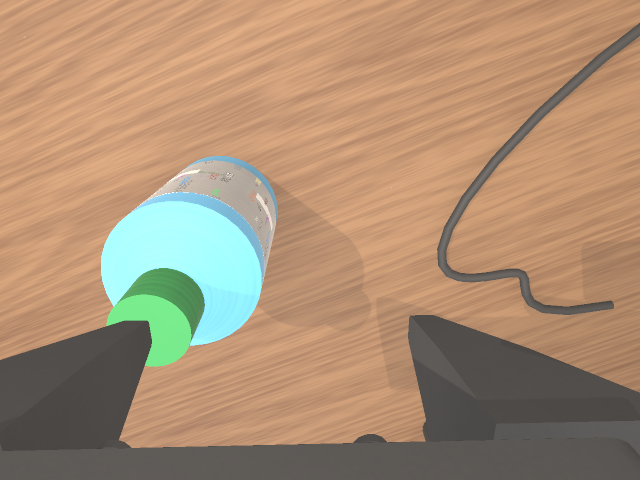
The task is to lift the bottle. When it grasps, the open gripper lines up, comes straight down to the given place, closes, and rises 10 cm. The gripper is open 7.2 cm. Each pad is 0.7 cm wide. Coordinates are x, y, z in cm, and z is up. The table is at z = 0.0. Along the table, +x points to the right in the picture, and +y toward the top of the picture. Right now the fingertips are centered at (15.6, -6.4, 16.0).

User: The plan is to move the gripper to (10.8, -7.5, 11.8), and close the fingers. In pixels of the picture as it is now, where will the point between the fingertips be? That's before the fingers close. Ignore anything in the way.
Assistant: (160, 296)

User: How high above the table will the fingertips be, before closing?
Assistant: 11.8 cm

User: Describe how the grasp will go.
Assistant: It's held firmly, and lifts cleanly.

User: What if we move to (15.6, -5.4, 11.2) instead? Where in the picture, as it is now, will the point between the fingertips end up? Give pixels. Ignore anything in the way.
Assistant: (287, 235)

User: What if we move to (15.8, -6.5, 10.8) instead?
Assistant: (294, 257)

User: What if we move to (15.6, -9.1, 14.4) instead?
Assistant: (285, 373)

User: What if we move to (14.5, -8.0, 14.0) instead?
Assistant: (252, 339)

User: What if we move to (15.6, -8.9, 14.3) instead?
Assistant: (285, 366)

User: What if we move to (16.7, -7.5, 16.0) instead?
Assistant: (319, 361)

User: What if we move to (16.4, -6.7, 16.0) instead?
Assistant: (310, 337)

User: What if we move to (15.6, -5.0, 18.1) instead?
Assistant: (271, 326)
